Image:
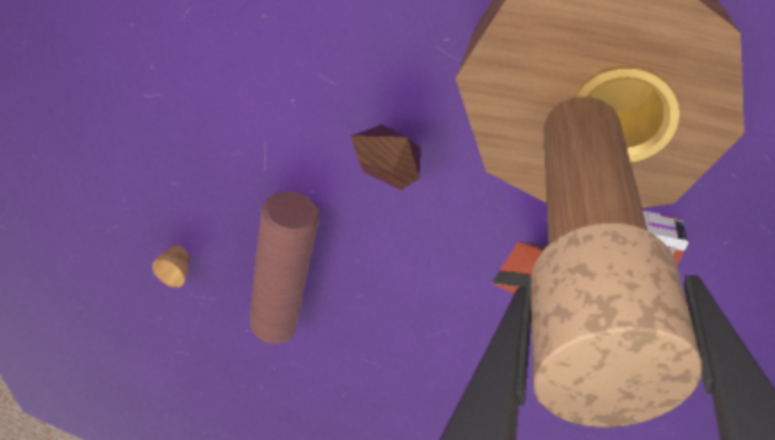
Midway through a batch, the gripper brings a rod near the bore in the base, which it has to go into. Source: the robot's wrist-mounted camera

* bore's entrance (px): (625, 117)
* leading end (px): (582, 130)
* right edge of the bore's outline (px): (664, 114)
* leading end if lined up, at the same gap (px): (625, 119)
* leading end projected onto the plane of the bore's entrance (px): (582, 129)
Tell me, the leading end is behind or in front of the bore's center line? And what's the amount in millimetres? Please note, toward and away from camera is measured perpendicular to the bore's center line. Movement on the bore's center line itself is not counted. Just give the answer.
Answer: 3.2 mm behind
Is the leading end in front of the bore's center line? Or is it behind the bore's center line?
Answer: behind
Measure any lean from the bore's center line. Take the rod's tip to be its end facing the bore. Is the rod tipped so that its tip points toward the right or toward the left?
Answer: Its tip points toward the left.
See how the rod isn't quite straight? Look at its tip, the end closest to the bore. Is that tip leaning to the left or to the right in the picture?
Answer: Left
